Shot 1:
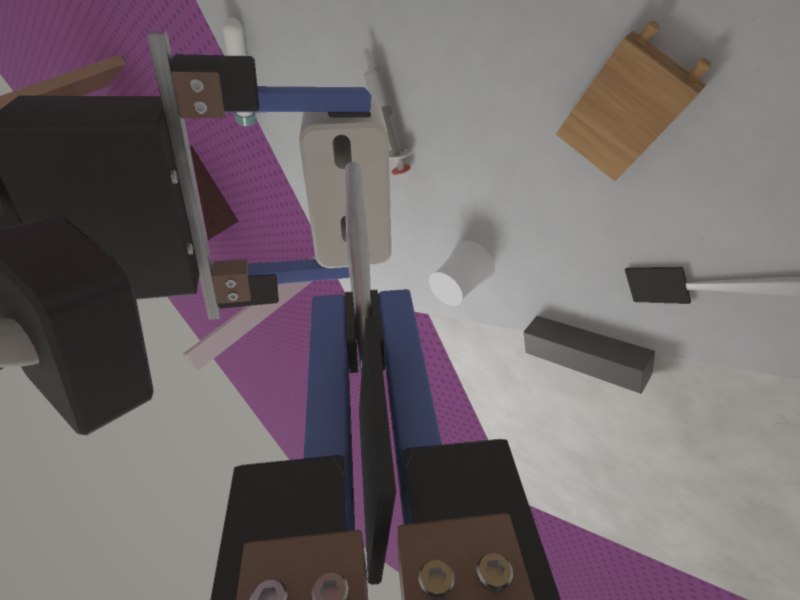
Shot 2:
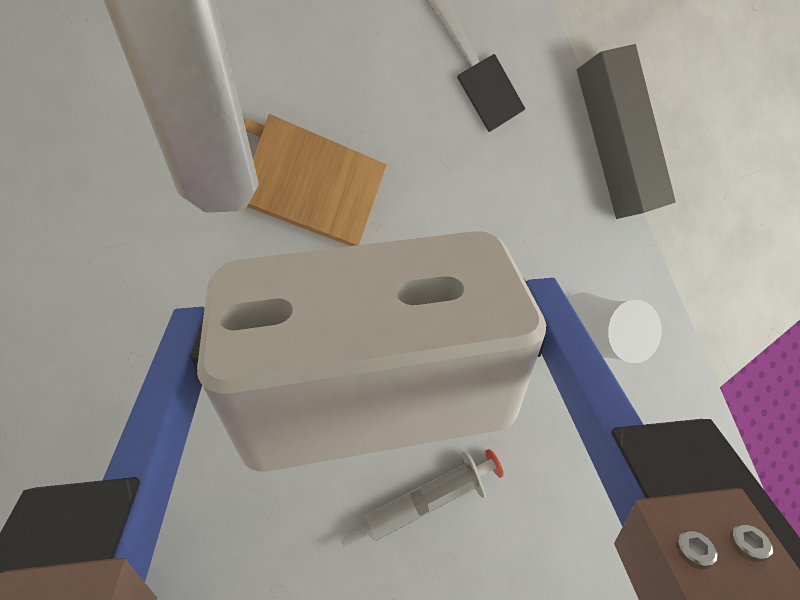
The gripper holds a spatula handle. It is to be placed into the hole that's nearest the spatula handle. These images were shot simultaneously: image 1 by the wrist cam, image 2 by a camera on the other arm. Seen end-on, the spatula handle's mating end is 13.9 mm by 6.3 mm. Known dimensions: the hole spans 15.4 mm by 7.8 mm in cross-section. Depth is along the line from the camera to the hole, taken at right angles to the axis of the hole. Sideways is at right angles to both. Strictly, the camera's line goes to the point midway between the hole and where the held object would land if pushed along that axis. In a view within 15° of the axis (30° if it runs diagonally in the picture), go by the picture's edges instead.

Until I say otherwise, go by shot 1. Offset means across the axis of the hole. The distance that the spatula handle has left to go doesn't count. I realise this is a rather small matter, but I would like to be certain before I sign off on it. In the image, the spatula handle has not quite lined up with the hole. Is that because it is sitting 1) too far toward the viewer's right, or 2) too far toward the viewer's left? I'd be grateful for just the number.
1
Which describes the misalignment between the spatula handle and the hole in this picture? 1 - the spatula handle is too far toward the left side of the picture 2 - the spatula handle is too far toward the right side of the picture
2
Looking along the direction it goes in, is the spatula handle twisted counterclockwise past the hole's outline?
No.
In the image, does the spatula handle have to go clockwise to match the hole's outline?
No.
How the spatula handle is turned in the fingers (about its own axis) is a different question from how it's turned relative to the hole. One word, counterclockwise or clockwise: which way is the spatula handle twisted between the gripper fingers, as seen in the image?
clockwise
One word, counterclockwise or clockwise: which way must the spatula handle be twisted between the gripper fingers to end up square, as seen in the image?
counterclockwise
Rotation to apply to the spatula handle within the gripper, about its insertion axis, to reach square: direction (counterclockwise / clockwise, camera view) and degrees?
counterclockwise, 6°
